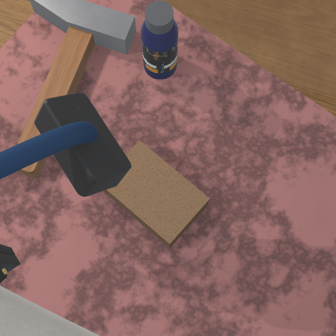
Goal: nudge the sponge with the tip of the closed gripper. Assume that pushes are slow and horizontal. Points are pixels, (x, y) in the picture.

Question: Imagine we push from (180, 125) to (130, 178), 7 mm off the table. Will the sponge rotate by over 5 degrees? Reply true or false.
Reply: true
